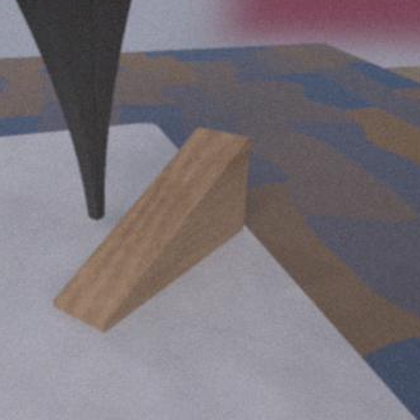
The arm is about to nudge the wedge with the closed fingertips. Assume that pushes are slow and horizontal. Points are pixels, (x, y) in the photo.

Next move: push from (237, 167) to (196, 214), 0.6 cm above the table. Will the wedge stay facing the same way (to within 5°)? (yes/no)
yes
